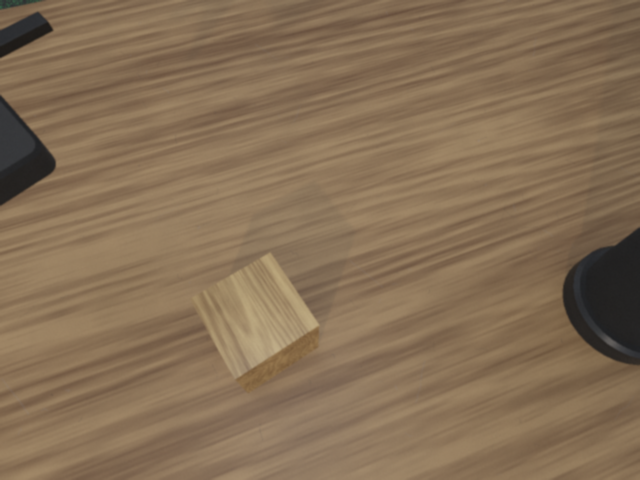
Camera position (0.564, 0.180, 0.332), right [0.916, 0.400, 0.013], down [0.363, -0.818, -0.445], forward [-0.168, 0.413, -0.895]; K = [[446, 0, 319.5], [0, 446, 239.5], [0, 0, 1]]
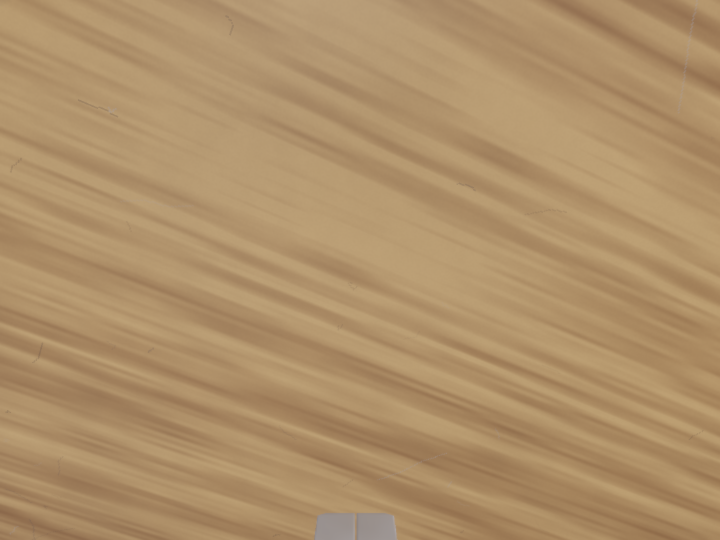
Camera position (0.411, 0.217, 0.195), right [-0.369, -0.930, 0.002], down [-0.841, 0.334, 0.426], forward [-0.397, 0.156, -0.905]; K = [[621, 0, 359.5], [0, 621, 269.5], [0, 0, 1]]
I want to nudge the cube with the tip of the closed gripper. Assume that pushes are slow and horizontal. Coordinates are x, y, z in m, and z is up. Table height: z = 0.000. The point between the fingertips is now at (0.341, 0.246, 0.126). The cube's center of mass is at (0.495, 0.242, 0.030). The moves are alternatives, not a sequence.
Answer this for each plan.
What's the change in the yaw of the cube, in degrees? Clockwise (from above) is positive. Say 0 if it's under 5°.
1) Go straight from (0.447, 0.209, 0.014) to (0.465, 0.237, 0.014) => 16
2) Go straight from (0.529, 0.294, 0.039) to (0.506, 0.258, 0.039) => 0
